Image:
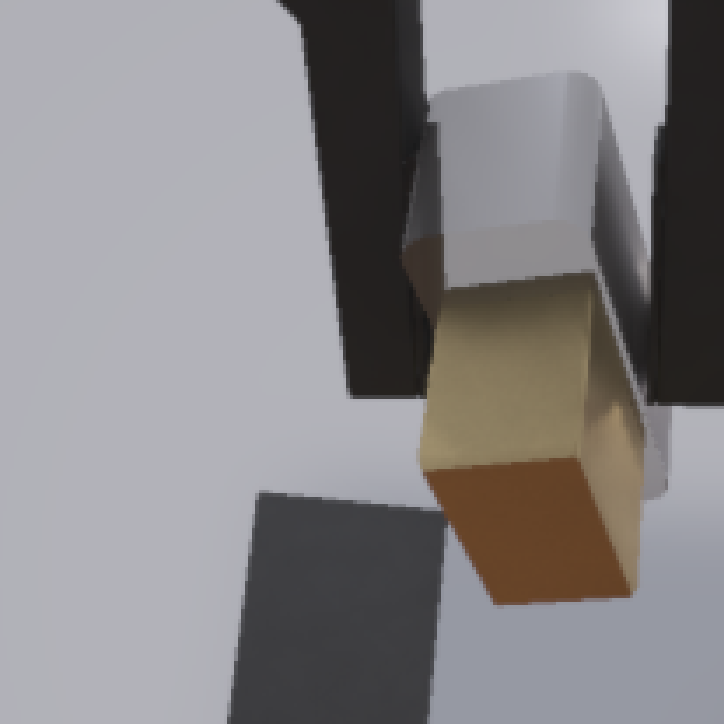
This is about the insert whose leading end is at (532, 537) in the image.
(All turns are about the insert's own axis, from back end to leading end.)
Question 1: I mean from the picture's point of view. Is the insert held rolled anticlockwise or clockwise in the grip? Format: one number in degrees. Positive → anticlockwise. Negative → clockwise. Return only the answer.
12
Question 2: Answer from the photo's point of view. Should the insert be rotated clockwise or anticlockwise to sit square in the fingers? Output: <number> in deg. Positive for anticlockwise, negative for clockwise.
-12
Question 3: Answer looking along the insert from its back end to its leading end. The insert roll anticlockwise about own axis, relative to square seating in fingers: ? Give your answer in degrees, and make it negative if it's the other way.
-12
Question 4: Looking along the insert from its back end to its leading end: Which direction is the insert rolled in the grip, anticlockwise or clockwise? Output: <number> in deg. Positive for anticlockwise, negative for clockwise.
-12
